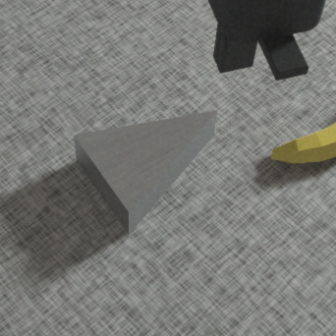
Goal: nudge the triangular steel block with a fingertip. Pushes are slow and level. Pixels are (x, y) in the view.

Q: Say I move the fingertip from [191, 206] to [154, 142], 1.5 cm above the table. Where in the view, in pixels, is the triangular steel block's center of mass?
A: [140, 163]

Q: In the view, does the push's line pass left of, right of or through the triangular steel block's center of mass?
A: Right of it

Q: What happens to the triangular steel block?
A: It slides, and turns counterclockwise by about 40° (seen from above).
